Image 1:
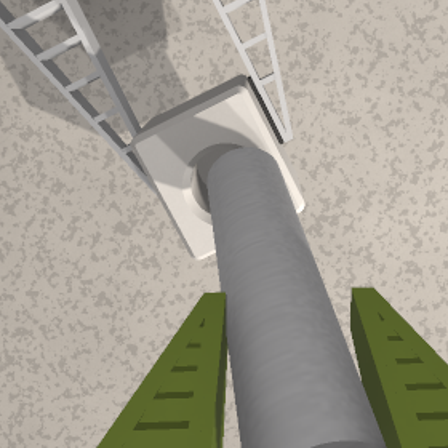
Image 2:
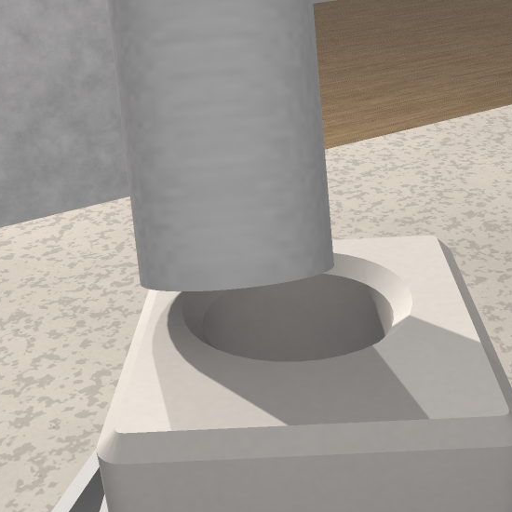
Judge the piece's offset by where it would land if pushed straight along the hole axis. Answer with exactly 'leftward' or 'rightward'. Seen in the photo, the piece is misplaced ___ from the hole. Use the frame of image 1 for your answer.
rightward
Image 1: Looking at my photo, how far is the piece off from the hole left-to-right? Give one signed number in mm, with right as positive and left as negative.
+5 mm
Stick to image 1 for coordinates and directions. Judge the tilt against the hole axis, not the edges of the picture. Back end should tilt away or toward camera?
toward
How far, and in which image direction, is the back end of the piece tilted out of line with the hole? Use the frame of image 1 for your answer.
12° to the right
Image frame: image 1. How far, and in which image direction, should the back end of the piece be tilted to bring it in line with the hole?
12° to the left
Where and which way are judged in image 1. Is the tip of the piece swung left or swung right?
It's swung left.
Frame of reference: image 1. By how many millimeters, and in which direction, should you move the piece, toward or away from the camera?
4 mm away from the camera
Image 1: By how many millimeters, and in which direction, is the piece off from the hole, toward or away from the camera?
4 mm toward the camera
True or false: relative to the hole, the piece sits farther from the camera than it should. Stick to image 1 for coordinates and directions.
False
